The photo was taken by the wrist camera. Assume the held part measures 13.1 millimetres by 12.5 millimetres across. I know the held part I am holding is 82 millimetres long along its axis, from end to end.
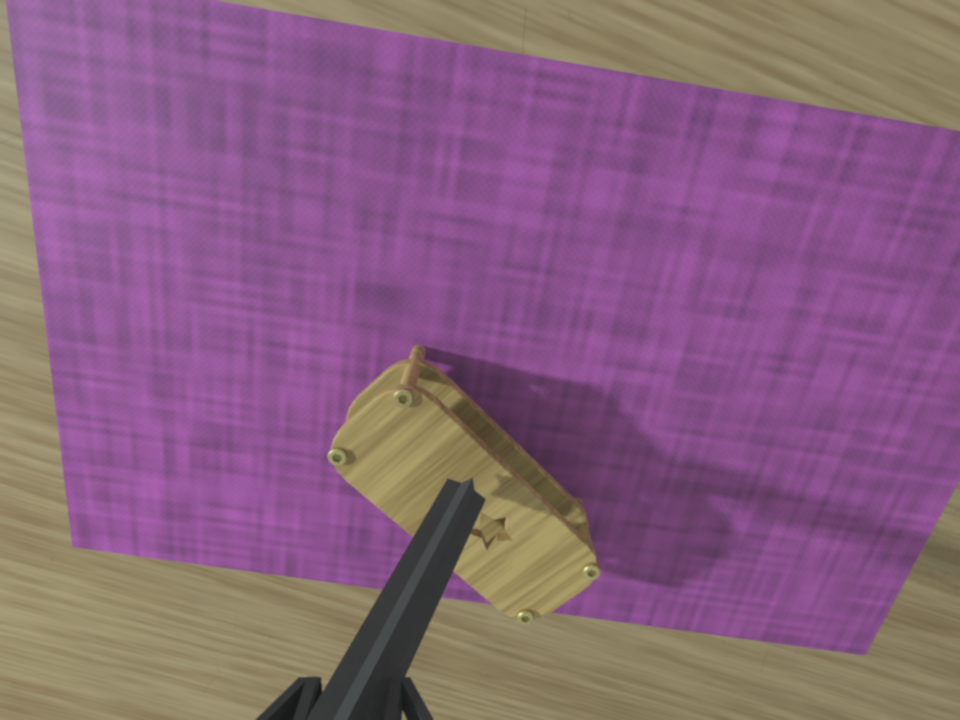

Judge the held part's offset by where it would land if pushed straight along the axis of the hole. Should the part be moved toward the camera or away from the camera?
away from the camera

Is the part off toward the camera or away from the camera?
toward the camera

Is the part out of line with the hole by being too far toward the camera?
Yes

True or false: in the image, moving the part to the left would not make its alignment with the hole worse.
False

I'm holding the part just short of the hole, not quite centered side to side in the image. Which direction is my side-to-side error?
Leftward.

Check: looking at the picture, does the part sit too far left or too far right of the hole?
Too far left

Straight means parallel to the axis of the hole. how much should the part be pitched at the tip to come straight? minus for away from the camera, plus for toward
-2.3°

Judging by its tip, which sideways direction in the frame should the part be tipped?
Left

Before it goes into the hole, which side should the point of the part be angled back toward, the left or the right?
It should be angled back toward the left.

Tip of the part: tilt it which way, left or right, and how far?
15.1° to the left

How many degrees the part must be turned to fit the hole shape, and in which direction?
23.1° clockwise

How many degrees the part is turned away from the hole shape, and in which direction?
23.1° counterclockwise

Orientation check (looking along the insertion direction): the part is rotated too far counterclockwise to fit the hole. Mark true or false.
True
